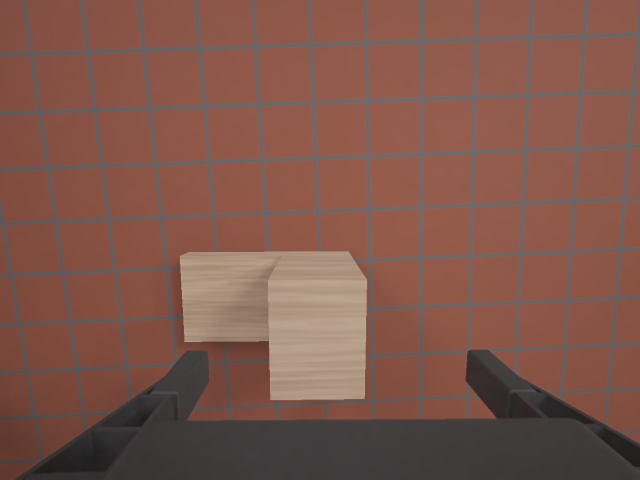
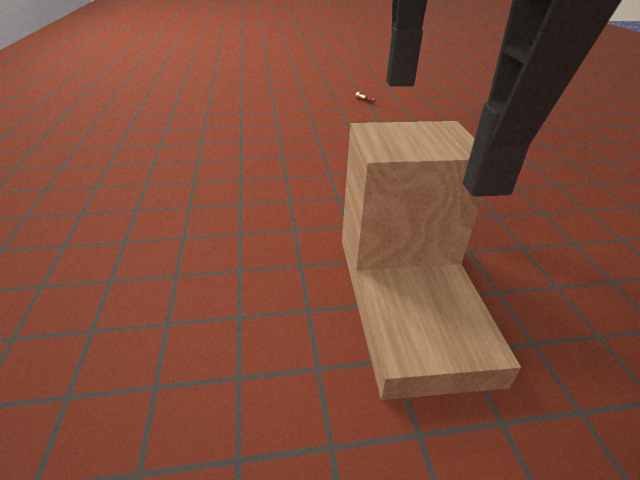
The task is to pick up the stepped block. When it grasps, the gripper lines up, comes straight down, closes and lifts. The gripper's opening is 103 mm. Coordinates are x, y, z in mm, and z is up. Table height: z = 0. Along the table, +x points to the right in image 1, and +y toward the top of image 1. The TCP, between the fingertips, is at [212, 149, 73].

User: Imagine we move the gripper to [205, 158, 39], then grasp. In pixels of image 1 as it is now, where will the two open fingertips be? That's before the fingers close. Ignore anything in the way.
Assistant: [215, 314] and [420, 314]

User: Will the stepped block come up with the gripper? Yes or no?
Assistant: Yes
